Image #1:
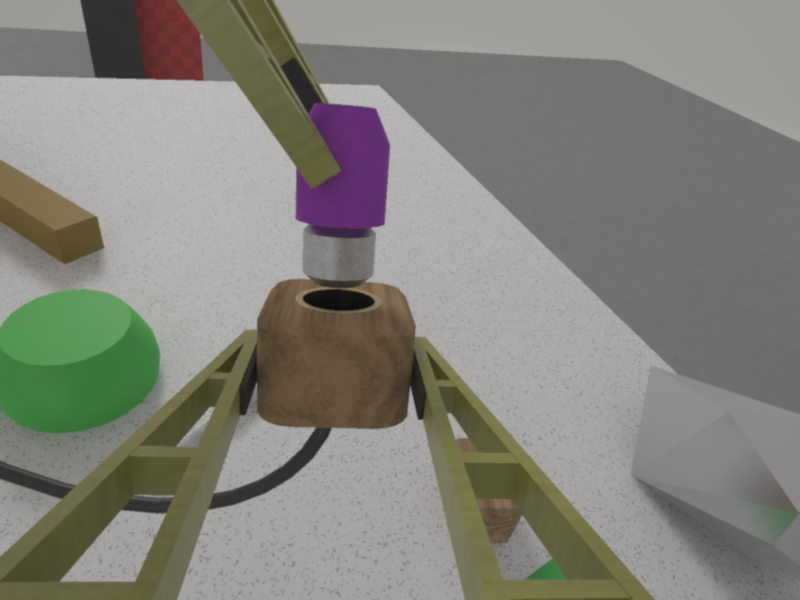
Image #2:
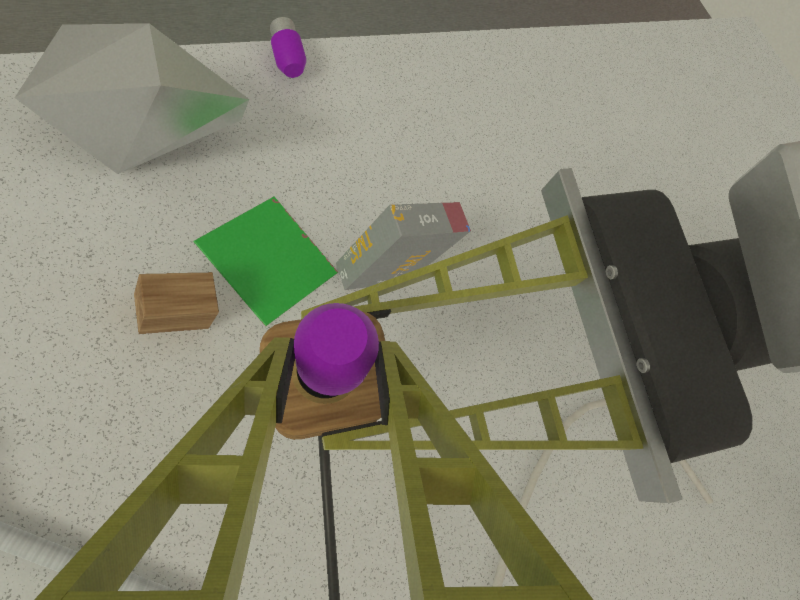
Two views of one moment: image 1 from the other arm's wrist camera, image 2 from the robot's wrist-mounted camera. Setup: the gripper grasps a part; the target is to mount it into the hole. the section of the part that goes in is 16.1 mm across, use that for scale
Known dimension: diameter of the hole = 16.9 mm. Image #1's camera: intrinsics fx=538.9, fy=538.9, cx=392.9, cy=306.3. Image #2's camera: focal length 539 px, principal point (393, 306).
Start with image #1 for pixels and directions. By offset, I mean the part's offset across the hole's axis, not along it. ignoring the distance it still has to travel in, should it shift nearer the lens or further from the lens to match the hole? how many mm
further from the lens, 1 mm
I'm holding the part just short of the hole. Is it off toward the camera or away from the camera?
It's off toward the camera.
